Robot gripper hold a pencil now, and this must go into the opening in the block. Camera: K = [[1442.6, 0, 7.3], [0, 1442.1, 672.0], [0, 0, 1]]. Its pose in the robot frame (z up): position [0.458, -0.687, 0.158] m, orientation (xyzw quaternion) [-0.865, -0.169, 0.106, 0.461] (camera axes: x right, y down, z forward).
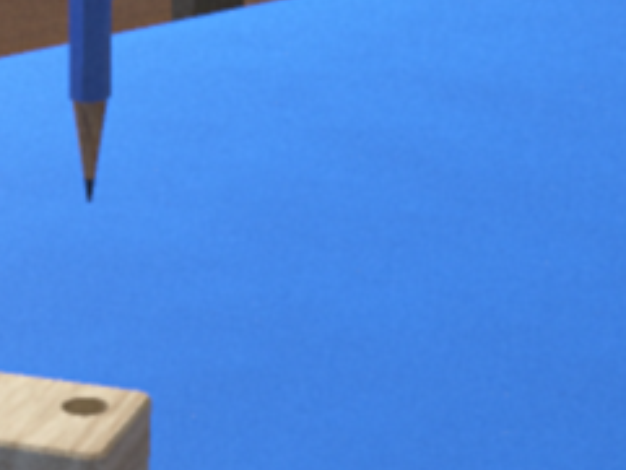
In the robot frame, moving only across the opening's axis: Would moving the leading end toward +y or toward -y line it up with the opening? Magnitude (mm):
+y, 0.3 mm

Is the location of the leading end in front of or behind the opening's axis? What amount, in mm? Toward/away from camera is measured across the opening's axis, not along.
in front, 0.5 mm

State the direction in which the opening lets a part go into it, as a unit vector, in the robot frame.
[0.00, 0.00, -1.00]

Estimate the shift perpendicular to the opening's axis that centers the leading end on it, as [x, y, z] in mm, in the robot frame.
[-0.9, 0.3, 0.0]

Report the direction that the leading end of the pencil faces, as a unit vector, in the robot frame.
[0.00, -0.01, -1.00]
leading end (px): (89, 202)
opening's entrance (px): (85, 406)
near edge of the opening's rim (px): (85, 416)
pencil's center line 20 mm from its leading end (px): (89, 99)
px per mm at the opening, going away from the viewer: 1.8
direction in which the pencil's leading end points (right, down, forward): [0.03, 0.84, 0.55]
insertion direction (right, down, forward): [0.03, 0.83, 0.55]
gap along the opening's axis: 45.0 mm
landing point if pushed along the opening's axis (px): (88, 407)
